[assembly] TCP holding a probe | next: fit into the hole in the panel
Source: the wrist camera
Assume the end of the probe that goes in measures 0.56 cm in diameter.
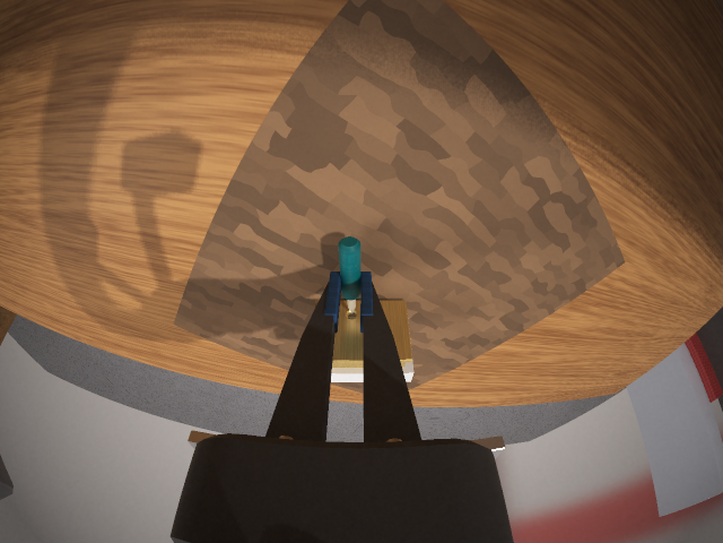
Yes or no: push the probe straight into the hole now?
Yes. It's lined up and straight, so slide it straight in.

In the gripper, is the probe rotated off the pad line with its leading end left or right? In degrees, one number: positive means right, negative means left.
0
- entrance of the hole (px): x=351, y=314
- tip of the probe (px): x=352, y=313
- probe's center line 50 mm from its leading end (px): x=350, y=263
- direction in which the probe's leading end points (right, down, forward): [0.00, 0.70, 0.72]
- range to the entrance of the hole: 22.1 cm
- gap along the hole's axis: 1.3 mm
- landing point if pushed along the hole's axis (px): x=352, y=314
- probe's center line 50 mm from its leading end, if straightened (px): x=350, y=263
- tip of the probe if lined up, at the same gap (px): x=351, y=313
